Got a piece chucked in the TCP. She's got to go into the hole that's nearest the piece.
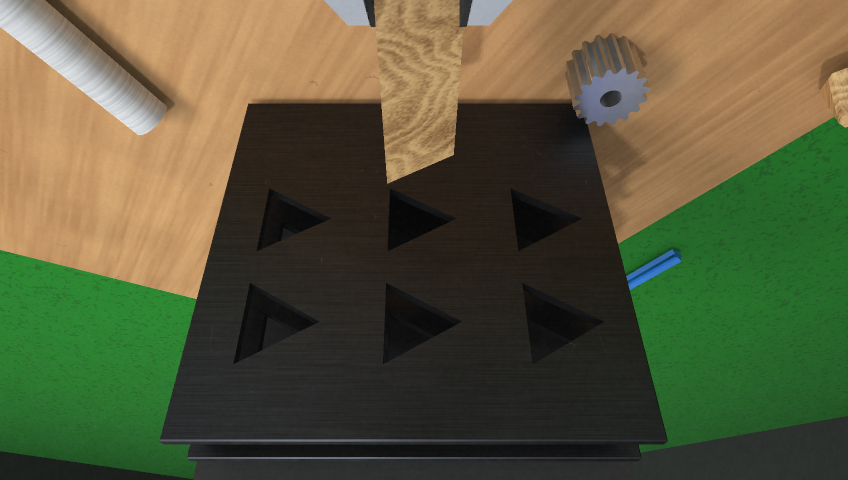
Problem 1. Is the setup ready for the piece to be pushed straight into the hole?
Yes. It's lined up and straight, so push it straight in.
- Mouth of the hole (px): [411, 218]
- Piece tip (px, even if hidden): [410, 157]
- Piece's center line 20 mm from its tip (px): [409, 102]
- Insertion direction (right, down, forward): [0.00, 0.56, 0.83]
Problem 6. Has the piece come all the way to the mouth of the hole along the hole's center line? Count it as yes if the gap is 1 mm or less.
No
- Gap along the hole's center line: 28.5 mm
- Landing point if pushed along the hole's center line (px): [411, 218]
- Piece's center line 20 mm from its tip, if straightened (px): [409, 102]
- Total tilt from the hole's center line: 0 degrees
